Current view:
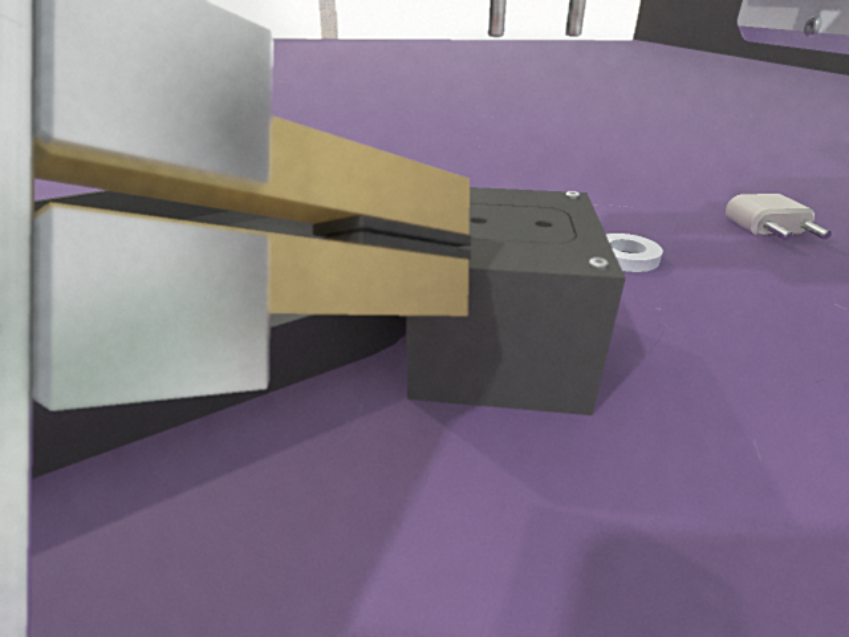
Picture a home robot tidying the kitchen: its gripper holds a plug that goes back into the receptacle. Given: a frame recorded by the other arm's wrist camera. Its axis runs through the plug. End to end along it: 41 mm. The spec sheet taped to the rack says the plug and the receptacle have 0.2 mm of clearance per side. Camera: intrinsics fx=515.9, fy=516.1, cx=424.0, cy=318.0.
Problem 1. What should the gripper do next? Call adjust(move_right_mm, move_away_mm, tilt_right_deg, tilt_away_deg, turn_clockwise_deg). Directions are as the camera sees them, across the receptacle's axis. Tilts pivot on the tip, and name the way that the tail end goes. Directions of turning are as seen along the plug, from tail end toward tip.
adjust(-0.9, -0.1, 0, 2, 10)
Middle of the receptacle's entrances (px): [511, 221]
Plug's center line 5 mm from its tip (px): [536, 12]
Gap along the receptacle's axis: 47.8 mm
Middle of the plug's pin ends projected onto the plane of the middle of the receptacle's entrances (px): [514, 221]
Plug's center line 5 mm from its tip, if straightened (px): [536, 12]
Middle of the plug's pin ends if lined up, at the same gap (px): [530, 36]
